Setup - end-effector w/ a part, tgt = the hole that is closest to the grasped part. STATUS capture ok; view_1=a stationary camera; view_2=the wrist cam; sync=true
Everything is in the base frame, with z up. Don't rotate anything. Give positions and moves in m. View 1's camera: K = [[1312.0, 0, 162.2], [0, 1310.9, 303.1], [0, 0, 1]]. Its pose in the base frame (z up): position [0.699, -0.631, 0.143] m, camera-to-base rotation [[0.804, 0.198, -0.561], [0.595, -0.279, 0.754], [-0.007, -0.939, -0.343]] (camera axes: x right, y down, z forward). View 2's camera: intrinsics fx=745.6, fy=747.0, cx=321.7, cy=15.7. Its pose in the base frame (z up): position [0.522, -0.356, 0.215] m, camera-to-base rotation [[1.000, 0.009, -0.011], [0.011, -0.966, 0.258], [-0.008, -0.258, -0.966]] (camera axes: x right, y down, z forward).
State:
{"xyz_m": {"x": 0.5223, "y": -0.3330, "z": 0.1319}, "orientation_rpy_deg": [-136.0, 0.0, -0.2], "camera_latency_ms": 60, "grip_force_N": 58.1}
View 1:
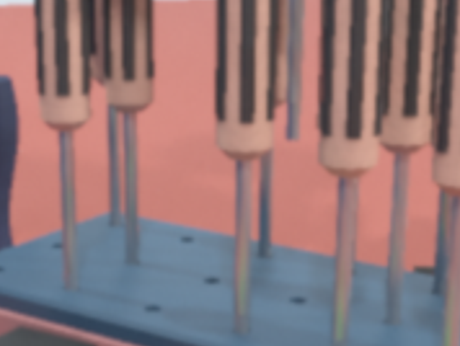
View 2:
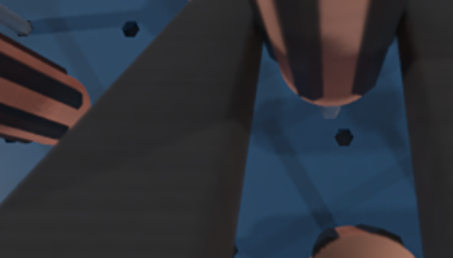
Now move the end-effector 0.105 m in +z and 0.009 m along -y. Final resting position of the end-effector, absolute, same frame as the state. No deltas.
{"x": 0.5223, "y": -0.3420, "z": 0.2369}
